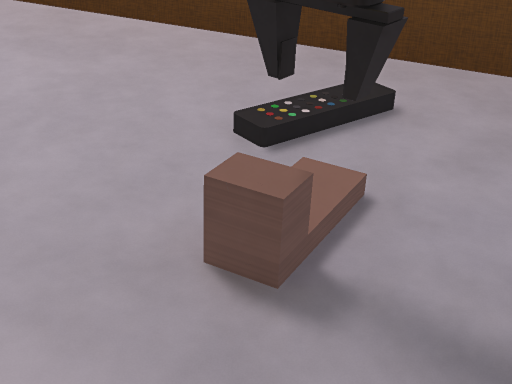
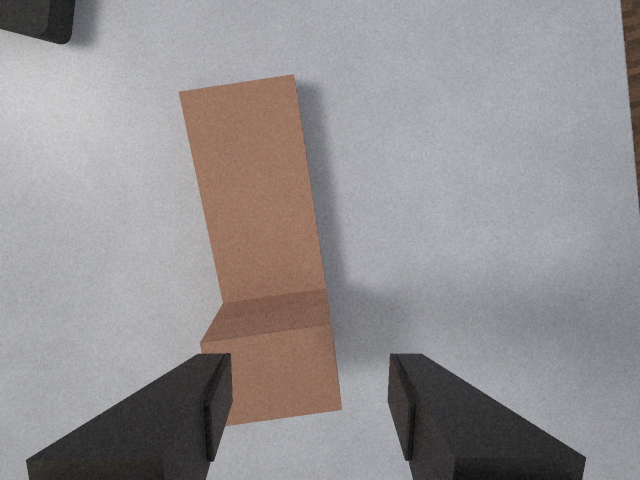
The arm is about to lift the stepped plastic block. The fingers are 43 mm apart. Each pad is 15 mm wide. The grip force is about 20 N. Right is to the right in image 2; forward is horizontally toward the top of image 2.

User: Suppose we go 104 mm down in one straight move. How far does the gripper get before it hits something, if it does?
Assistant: About 89 mm
